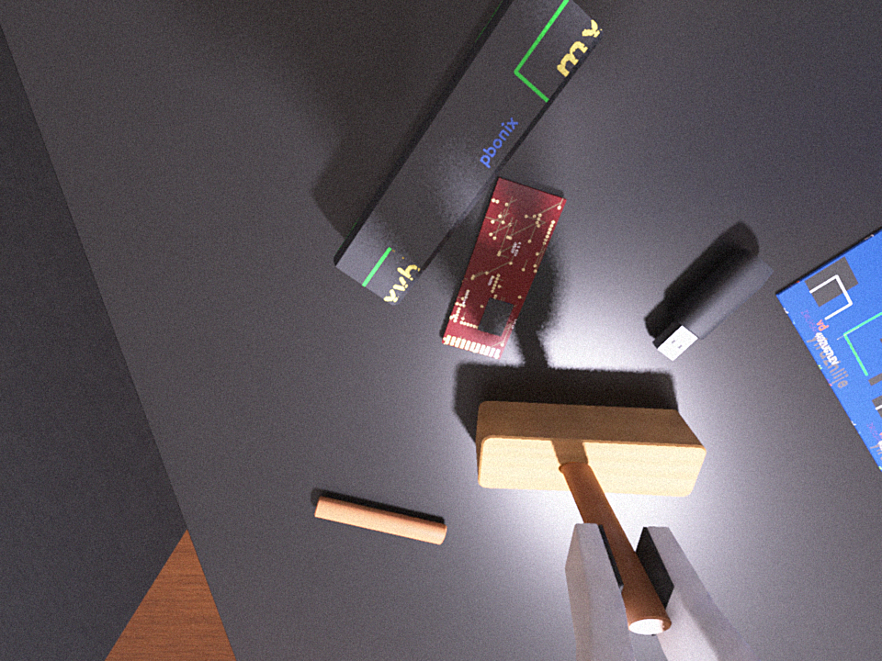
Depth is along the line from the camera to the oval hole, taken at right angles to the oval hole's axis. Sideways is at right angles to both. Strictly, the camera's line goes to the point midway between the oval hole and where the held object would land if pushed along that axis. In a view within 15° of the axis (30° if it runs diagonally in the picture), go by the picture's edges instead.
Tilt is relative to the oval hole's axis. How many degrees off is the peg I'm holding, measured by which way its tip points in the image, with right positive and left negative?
-5°
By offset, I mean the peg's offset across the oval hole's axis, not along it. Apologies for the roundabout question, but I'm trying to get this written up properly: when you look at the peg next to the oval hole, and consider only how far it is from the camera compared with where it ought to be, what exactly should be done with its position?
Move it farther from the camera
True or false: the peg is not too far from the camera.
True
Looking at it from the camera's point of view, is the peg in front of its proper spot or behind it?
front
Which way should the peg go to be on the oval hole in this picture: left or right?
left
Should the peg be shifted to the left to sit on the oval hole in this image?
Yes
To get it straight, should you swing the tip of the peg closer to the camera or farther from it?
closer
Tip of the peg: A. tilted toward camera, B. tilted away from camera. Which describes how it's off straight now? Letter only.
B
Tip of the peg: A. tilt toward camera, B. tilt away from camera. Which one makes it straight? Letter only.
A
